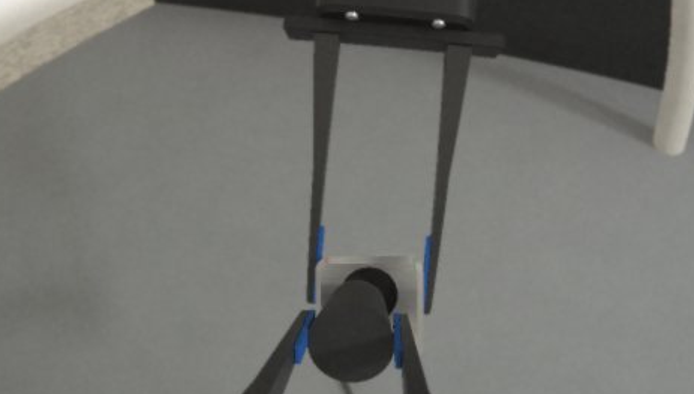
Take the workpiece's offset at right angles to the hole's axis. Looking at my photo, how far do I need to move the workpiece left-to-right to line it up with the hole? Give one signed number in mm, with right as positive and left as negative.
+4.0 mm
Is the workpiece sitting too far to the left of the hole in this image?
Yes
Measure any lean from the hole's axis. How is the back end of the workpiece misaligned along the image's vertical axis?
Tilted down
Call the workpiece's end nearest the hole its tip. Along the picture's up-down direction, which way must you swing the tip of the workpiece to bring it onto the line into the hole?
Downward
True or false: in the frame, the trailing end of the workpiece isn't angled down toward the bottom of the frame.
False
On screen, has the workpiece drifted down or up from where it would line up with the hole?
Down
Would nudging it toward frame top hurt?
No
